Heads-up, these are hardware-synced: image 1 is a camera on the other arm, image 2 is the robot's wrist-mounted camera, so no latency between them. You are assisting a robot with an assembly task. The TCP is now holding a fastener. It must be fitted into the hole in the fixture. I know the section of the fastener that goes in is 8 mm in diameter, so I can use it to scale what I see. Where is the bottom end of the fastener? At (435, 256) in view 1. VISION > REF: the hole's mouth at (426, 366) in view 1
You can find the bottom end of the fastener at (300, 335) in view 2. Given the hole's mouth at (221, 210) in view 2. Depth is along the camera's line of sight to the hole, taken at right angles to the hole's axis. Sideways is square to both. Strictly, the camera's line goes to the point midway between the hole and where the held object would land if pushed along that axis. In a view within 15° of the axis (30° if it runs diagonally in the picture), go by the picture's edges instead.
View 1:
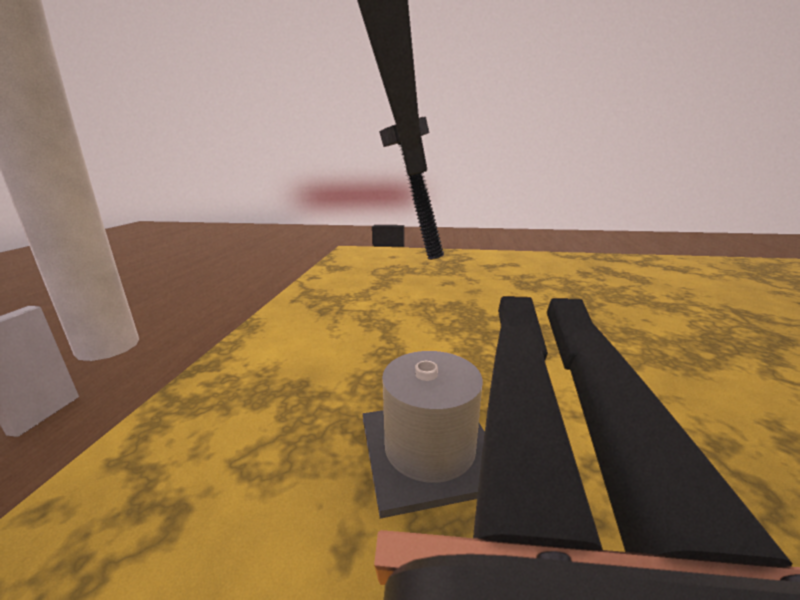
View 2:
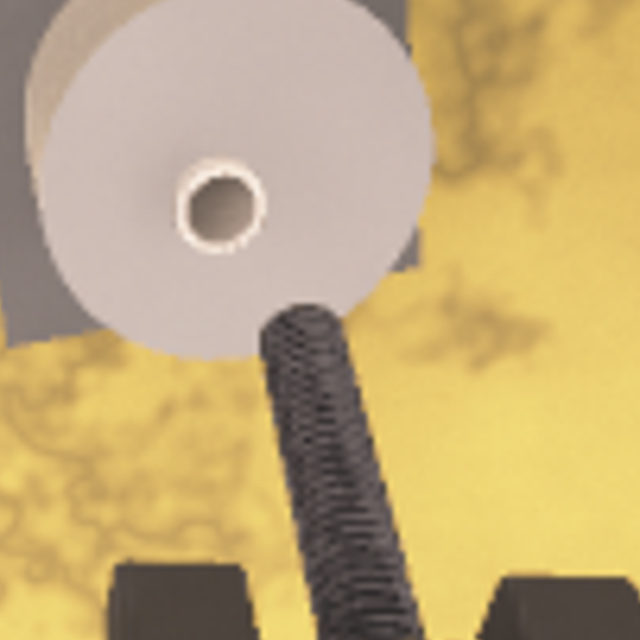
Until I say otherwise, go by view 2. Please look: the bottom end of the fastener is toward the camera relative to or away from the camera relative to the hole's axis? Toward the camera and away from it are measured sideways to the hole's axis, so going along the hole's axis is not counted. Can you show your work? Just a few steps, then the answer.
View 2: tip at (300, 335), hole at (221, 210)
View 1: tip at (435, 256), hole at (426, 366)
Let g be the gap along the axis, d the offset away from view 2's camera, and s the offset to the right in view 2
s ≈ 0.4 mm
In view 2 it looks 14.2 mm out along the axis: 0.31 g + 0.95 d = 14.2
In view 1 it looks 48.1 mm out along the axis: 0.84 g - 0.34 d - 0.42 s = 48.1
Solving: g = 56.1 mm, d = -3.4 mm
Final answer: Toward
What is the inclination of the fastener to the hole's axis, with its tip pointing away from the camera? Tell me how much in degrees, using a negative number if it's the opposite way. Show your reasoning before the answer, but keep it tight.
Tip at (300, 335)
30 mm back along its center line: (349, 548)
If it were straight, that would be at (377, 466)
The difference has a component of 67.3 px away from the camera
At about 10.94 px/mm, that's 67.3 / 10.94 = 6.2 mm
Its back end leans asin(6.2 / 30) = 12° that way, so its tip points toward the camera
Final answer: -12
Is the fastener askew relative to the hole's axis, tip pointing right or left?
Right
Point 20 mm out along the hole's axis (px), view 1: (427, 330)
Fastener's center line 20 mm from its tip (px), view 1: (424, 212)
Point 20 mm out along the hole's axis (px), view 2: (248, 256)
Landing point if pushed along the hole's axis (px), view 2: (210, 185)
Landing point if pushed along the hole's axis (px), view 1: (432, 364)
